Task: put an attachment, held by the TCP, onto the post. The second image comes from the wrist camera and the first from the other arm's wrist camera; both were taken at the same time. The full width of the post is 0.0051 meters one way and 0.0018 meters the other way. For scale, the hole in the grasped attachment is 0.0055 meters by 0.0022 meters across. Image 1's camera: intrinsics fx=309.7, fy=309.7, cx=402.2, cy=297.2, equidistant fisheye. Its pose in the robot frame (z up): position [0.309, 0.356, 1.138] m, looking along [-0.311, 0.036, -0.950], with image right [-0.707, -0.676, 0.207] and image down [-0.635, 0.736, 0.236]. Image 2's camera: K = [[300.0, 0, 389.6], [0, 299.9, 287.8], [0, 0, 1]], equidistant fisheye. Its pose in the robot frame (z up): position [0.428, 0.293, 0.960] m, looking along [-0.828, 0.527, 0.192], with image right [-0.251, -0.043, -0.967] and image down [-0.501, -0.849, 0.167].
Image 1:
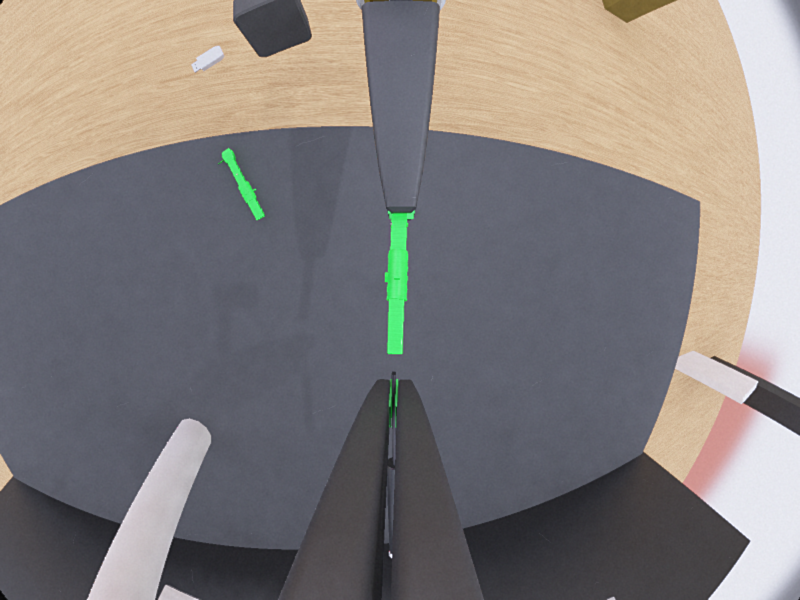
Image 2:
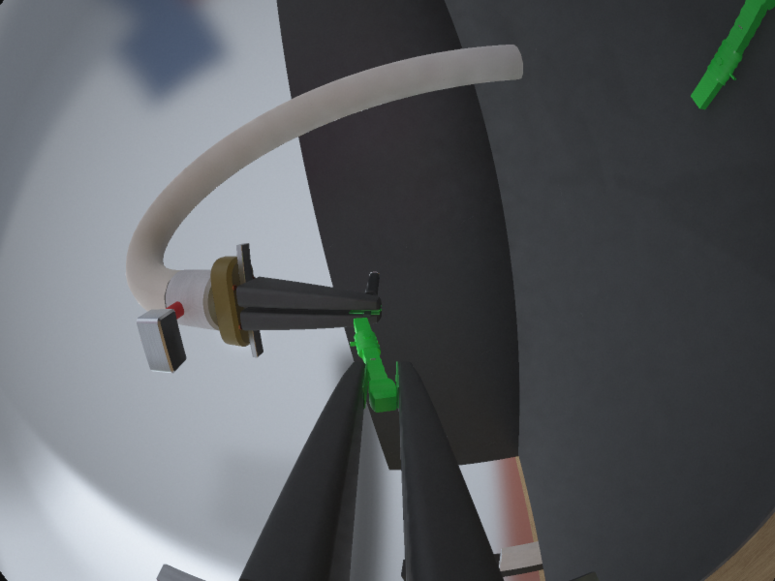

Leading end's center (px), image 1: (395, 353)
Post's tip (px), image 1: (393, 373)
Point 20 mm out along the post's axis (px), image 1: (393, 328)
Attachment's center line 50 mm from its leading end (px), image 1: (398, 236)
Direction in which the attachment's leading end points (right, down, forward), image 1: [-0.03, 0.99, -0.11]
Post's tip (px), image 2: (366, 315)
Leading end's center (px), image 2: (360, 321)
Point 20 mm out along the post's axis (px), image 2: (364, 326)
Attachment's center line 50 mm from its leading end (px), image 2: (371, 359)
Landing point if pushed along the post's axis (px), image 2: (361, 316)
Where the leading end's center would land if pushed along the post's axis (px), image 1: (395, 376)
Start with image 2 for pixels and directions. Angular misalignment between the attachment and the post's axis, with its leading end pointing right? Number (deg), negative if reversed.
-12
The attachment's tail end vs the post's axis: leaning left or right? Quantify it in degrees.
Right, 12°
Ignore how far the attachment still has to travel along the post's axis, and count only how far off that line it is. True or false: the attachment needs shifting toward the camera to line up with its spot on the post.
True
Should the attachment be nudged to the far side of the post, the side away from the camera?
No
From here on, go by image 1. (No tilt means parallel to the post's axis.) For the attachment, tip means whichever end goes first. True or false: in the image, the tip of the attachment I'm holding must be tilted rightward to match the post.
True
